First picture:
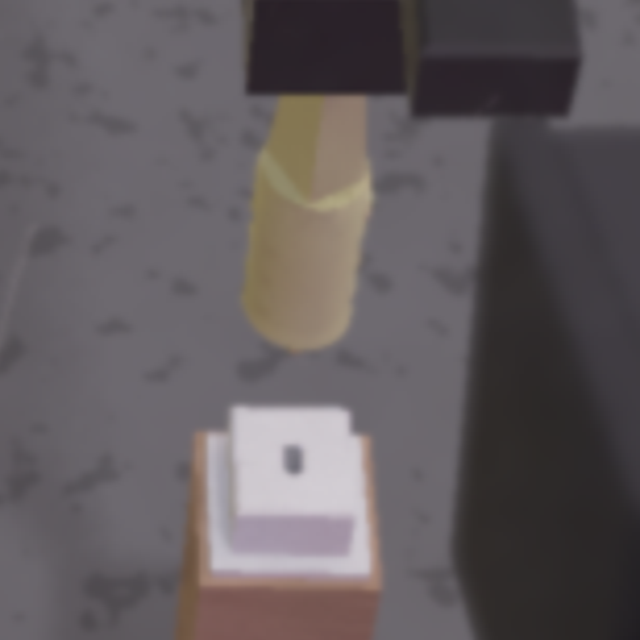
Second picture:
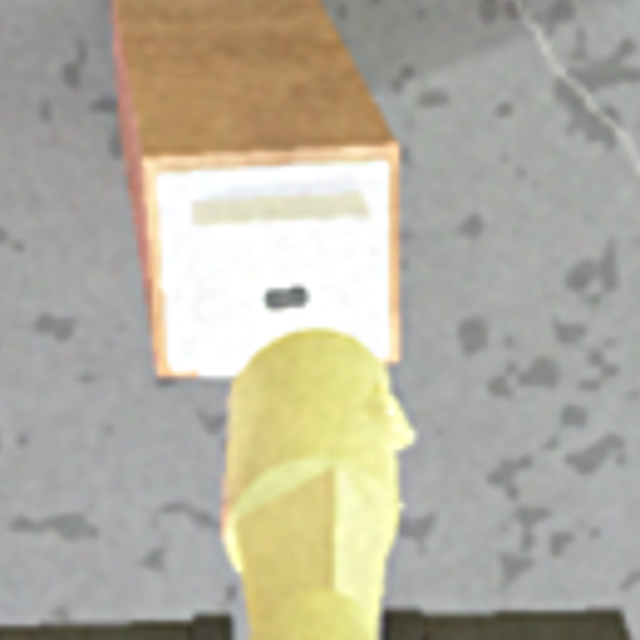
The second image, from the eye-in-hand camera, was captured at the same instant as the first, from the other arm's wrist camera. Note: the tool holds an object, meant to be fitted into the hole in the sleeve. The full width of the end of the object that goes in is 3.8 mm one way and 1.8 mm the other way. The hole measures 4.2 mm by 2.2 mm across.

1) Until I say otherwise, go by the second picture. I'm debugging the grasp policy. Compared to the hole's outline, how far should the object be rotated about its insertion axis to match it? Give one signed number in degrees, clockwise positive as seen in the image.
30°
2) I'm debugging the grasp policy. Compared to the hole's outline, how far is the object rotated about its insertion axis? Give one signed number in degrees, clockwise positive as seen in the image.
-30°
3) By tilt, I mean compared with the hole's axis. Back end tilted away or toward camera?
toward
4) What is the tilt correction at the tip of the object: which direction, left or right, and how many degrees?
Left, 6°
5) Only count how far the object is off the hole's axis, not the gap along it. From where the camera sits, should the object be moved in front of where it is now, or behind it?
behind
